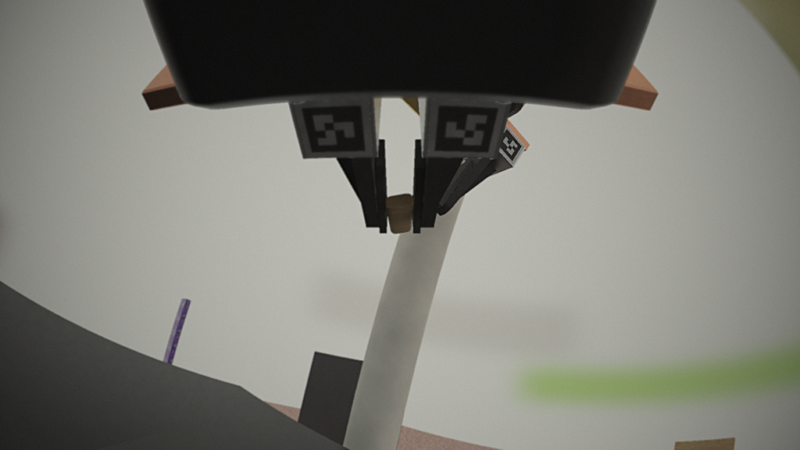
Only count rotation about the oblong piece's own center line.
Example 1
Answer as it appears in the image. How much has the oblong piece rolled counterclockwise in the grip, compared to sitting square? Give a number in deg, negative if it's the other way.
+10
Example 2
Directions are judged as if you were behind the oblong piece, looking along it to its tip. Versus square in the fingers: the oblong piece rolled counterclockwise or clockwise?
counterclockwise
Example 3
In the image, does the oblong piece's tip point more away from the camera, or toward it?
away
